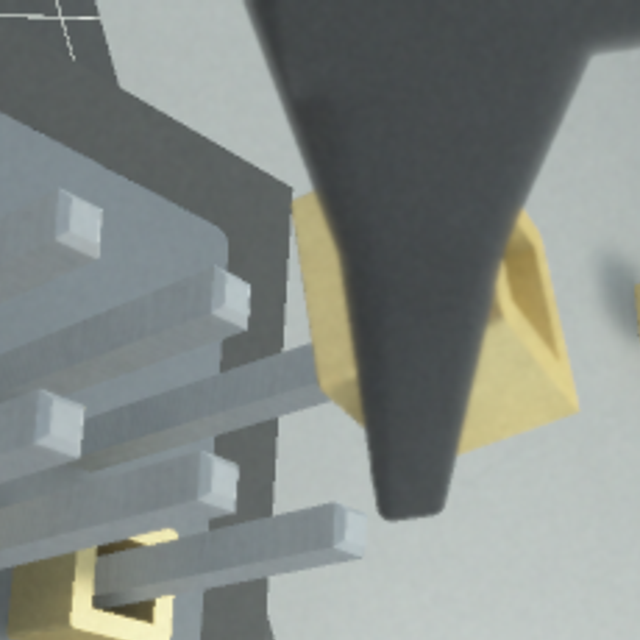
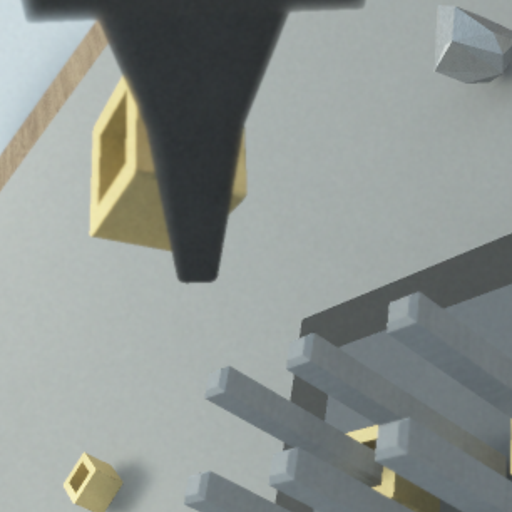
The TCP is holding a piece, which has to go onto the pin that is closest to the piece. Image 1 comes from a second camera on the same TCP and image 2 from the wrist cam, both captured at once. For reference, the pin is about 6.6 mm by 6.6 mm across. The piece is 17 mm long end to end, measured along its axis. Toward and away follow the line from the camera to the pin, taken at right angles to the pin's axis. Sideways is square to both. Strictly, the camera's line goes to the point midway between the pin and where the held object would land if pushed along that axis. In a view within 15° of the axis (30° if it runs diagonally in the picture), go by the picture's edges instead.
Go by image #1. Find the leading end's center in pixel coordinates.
(353, 340)
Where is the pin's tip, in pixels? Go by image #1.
(65, 421)
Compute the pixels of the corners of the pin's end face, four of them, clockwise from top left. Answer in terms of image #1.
(52, 399), (82, 410), (78, 444), (49, 433)
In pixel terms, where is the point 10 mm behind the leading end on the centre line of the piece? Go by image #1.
(448, 302)
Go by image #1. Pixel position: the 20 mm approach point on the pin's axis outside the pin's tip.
(180, 383)
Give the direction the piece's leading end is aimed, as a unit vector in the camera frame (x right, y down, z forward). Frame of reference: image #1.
[-0.87, 0.27, 0.41]
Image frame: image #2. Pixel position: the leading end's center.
(216, 171)
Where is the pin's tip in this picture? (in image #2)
(398, 309)
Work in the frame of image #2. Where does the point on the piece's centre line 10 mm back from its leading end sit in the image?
(157, 158)
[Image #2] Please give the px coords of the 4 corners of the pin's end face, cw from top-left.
(390, 303), (409, 295), (407, 315), (388, 322)
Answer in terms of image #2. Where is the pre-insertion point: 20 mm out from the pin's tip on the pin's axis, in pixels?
(322, 255)
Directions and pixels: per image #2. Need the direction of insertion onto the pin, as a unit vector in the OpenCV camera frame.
[0.78, 0.43, 0.45]
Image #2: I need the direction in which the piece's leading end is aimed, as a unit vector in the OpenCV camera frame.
[0.94, 0.13, 0.33]
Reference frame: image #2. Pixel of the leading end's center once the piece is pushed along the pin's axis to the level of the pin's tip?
(398, 301)
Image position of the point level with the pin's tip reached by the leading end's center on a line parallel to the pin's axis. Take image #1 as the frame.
(65, 435)
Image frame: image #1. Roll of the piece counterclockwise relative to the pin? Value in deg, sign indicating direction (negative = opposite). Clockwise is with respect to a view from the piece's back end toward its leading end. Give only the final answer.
-1
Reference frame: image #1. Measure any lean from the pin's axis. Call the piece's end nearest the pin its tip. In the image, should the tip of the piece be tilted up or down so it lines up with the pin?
up
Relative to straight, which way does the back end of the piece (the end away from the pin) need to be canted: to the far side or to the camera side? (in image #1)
Camera side
